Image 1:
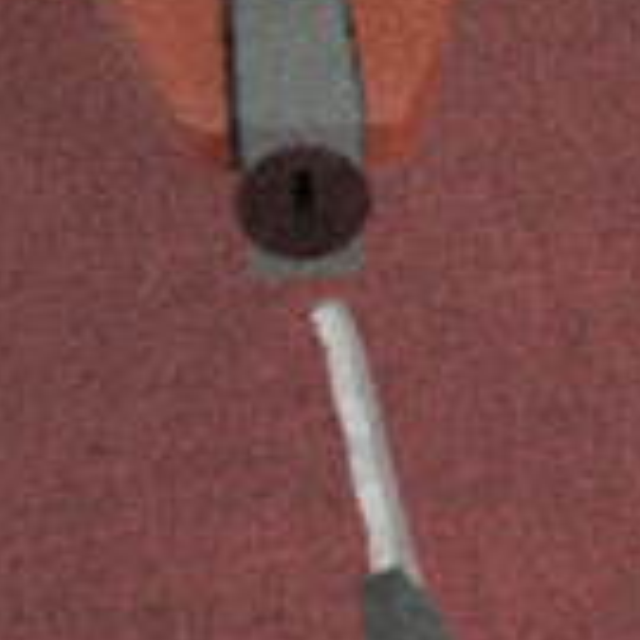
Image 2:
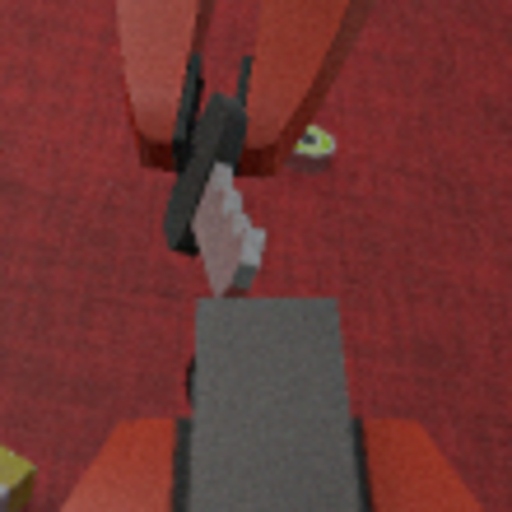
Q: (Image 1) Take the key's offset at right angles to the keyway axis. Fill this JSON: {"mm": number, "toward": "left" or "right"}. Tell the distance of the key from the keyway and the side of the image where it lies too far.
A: {"mm": 1.8, "toward": "right"}
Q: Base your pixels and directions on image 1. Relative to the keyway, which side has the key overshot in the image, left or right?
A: Right
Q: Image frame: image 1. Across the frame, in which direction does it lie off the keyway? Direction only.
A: right
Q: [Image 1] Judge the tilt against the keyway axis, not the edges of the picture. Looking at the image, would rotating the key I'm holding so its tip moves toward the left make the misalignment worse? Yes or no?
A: Yes
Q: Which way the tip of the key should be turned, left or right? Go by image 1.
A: It should be turned to the right.
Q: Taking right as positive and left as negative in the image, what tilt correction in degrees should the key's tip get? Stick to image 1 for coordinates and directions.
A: 6°
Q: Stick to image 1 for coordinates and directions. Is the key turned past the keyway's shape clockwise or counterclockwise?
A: counterclockwise
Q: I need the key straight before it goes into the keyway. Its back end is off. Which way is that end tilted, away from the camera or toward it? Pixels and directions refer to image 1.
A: Away from the camera.
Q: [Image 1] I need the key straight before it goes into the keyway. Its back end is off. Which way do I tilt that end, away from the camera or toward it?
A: Toward the camera.
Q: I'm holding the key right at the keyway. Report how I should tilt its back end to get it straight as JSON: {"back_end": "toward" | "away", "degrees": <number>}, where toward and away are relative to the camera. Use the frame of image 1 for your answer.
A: {"back_end": "toward", "degrees": 15}
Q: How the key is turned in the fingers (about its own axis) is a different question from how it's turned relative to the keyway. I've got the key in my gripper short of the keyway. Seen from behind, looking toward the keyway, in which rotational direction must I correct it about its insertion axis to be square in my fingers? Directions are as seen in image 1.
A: Clockwise
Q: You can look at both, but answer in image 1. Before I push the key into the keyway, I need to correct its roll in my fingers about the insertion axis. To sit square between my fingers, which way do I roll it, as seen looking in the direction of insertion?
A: Clockwise
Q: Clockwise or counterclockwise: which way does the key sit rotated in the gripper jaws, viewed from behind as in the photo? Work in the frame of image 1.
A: Counterclockwise
